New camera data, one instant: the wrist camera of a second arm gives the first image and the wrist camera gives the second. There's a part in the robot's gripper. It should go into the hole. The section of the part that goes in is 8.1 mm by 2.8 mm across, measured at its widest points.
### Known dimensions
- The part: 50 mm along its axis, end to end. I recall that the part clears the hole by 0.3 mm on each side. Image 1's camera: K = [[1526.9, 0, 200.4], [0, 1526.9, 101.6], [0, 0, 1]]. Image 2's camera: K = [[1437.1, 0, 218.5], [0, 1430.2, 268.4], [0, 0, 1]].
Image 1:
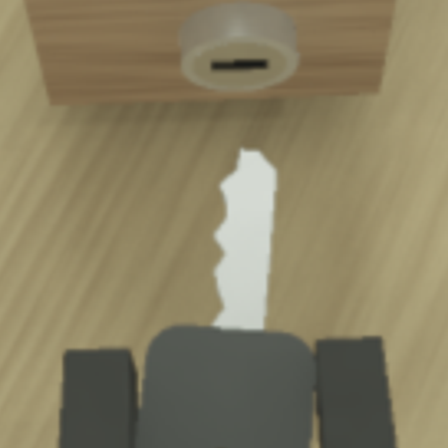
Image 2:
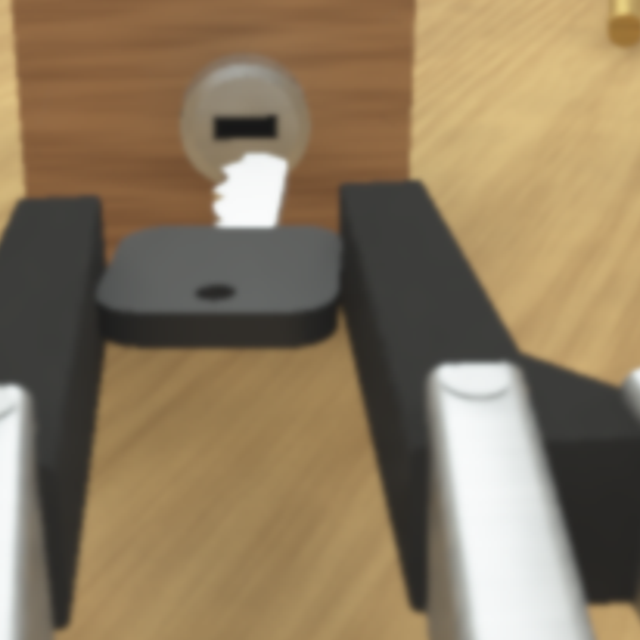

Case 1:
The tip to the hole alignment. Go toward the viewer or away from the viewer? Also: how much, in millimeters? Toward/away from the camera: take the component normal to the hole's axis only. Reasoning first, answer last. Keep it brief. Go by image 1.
Image 1: tip at (249, 155), hole at (239, 64)
Image 2: tip at (256, 165), hole at (245, 127)
Let g be the gap along the axis, d the offset away from image 1's camera, and s the offset to the right in image 1
s ≈ 0.8 mm
In image 1 it looks 13.1 mm out along the axis: 0.88 g + 0.47 d = 13.1
In image 2 it looks 4.8 mm out along the axis: 0.29 g + 0.95 d + 0.07 s = 4.8
Solving: g = 14.6 mm, d = 0.5 mm
Answer: 0.5 mm toward
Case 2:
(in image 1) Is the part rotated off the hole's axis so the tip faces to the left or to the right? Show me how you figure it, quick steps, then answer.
Tip at (249, 155)
30 mm back along its center line: (231, 355)
If it were straight, that would be at (259, 356)
The difference has a component of 27.2 px to the left
At about 7.38 px/mm, that's 27.2 / 7.38 = 3.7 mm
Its tail end leans asin(3.7 / 30) = 7° that way, so its tip points to the right
Answer: Right
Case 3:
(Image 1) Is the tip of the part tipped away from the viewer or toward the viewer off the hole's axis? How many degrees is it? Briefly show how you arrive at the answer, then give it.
If it were straight, the part would be seen about 66° from end-on
It's seen about 65° from end-on
Its tail end leans 66 - 65 = 1° toward the viewer, so its tip points away from the viewer
Answer: 1° away
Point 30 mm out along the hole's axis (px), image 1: (248, 254)
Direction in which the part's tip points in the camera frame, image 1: [0.09, -0.89, 0.45]
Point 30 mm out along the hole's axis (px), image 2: (254, 203)
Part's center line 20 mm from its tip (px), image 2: (241, 220)
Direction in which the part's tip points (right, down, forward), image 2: [0.11, -0.37, 0.92]
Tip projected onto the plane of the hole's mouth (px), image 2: (251, 131)
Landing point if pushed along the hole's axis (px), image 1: (245, 66)
